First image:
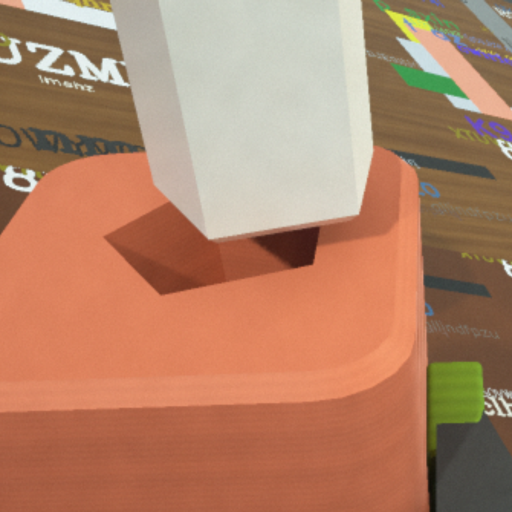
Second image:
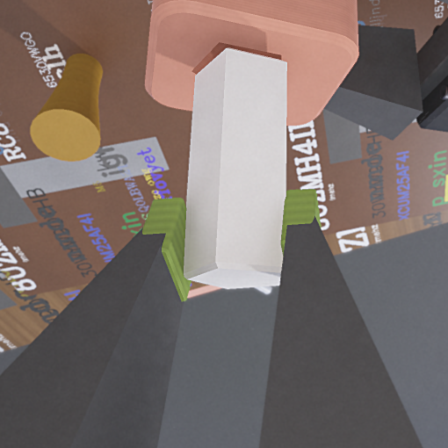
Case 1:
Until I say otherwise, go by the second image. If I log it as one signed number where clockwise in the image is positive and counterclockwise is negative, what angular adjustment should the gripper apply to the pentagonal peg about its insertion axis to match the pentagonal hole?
-3.0°
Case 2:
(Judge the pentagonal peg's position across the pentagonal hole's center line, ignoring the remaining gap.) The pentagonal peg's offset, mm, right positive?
1 mm
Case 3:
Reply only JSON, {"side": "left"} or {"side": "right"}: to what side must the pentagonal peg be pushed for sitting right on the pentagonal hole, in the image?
{"side": "left"}
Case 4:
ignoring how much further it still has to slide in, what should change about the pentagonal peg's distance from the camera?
make it farther
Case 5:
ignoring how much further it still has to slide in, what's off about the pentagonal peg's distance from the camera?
it's too close
